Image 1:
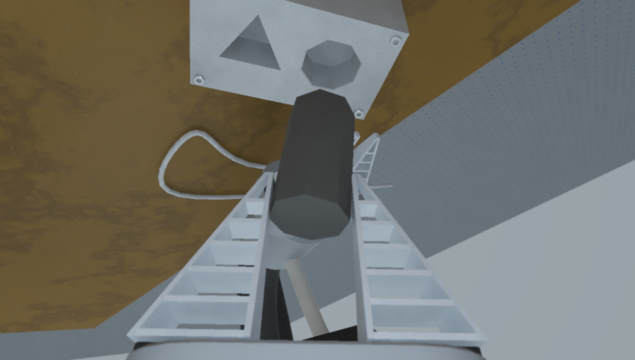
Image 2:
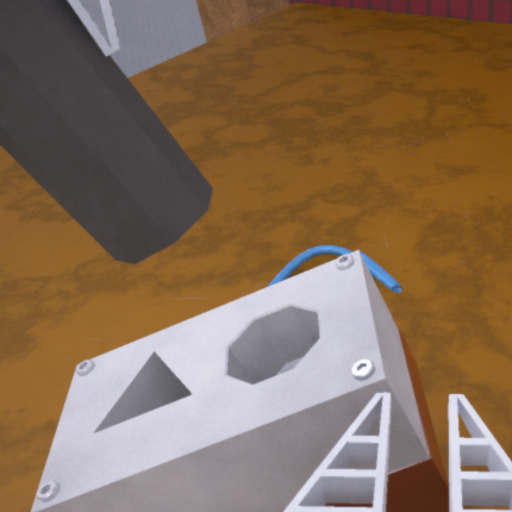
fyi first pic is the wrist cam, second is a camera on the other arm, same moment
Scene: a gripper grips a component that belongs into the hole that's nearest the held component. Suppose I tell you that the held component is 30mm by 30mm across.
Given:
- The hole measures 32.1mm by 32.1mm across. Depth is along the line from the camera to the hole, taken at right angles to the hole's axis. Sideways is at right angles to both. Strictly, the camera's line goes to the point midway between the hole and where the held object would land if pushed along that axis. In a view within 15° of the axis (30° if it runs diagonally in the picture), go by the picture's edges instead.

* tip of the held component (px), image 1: [322, 115]
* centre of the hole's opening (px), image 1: [330, 67]
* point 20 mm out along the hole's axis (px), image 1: [331, 90]
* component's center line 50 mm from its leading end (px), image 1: [311, 197]
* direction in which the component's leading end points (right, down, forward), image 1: [0.09, -0.78, 0.62]
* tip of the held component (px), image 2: [165, 224]
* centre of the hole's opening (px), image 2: [271, 341]
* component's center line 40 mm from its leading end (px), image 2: [39, 81]
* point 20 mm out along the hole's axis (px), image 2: [238, 294]
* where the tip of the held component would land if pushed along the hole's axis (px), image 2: [252, 341]
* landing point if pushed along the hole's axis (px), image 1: [321, 58]

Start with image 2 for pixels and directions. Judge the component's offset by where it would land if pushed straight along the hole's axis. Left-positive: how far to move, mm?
-4.8 mm

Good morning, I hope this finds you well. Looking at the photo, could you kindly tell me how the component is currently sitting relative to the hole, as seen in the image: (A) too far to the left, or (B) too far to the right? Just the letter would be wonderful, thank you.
A

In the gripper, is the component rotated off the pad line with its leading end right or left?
right

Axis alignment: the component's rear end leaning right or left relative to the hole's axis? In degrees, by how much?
left, 4.9°

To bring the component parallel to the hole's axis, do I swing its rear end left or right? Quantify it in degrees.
right, 4.9°

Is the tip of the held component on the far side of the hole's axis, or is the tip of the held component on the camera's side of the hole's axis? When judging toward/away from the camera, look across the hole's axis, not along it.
far side

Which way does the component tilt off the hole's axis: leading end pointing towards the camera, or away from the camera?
towards

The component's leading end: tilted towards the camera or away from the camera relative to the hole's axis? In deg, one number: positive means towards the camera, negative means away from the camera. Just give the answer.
3.9

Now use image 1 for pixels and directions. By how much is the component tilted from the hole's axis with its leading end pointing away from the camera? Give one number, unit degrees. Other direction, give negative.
3.6

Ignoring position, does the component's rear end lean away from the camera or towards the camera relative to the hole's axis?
towards
